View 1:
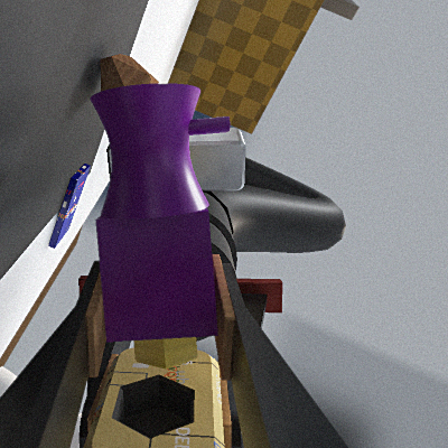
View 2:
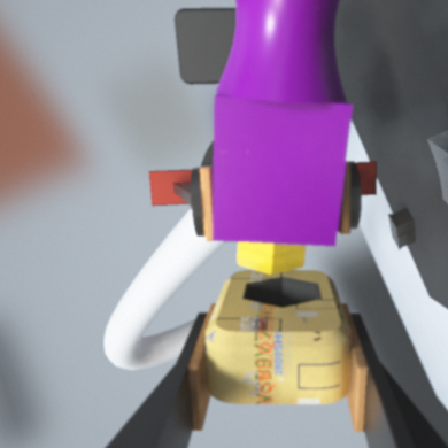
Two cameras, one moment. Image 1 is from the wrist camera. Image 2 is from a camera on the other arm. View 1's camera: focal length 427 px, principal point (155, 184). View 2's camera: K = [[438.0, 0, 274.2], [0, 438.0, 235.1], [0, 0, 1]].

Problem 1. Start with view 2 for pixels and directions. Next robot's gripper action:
Tilt the grasped piece's back end 4° left and 8° to the far side, pivoting on its tip. Turn it 3° clockwise, as seen from its back end. Shift the grasped piece 3.0 mm right and 5.9 mm to the far side. Then slide it straight in.
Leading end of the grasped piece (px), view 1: (167, 352)
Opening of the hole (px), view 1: (154, 403)
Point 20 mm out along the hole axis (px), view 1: (152, 333)
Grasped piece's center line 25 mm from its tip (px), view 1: (159, 260)
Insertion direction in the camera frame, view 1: [0.02, 0.98, 0.20]
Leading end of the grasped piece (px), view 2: (270, 258)
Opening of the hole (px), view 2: (282, 290)
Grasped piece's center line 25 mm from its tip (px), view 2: (276, 159)
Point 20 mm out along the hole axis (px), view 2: (281, 217)
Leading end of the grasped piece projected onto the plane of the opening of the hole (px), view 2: (270, 299)
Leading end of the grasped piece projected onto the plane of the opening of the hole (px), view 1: (167, 388)
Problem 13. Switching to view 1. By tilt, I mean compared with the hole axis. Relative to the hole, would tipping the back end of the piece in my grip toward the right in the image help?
Yes
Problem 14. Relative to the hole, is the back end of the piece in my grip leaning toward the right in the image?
No
